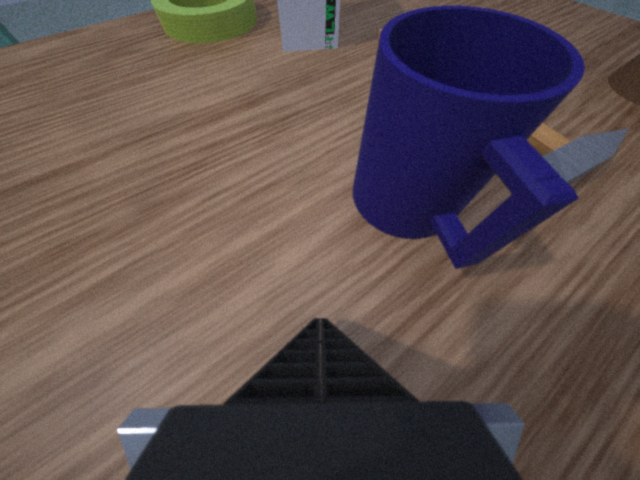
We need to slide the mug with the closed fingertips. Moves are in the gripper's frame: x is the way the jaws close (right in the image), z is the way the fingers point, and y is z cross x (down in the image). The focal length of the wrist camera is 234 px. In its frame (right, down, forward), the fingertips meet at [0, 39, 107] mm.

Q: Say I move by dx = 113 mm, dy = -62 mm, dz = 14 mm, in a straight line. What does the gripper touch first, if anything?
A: The mug

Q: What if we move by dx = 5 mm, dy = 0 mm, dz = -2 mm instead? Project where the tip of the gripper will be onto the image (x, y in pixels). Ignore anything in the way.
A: [331, 326]

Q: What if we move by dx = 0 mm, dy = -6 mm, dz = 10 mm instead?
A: [319, 301]

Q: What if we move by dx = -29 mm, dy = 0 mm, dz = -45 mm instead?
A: [214, 424]

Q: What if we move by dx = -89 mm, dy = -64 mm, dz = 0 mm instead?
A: [86, 183]
